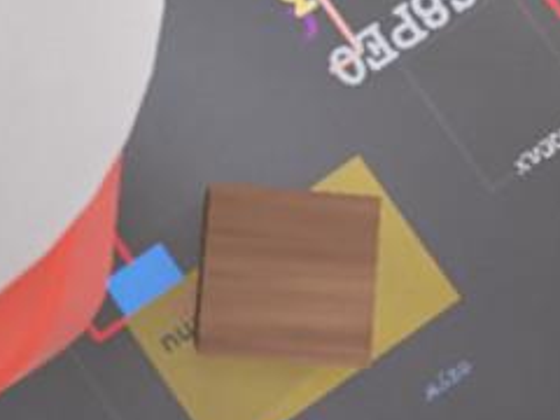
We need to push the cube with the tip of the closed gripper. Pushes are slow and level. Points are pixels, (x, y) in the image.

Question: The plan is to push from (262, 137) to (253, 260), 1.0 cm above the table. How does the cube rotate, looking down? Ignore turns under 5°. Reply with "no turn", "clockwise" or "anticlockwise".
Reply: anticlockwise
